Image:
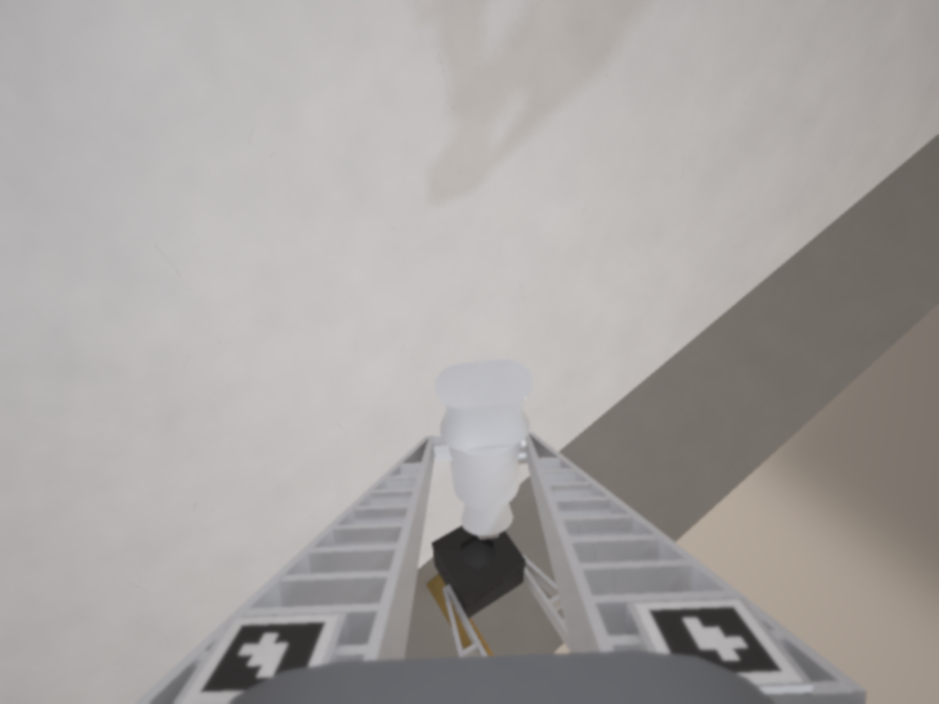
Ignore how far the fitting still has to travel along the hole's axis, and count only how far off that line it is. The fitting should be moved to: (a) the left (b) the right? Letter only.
a
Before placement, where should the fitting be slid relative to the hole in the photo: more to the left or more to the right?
It should be slid more to the left.
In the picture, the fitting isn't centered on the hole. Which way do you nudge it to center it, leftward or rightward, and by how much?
Leftward, 3.6 mm
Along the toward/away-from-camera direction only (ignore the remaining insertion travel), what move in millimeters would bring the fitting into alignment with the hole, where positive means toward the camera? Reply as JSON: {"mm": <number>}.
{"mm": 2.1}
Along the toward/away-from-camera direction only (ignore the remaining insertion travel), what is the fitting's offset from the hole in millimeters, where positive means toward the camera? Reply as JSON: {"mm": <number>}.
{"mm": -2.1}
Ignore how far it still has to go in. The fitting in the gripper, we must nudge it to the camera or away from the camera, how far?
To the camera, 2.1 mm.
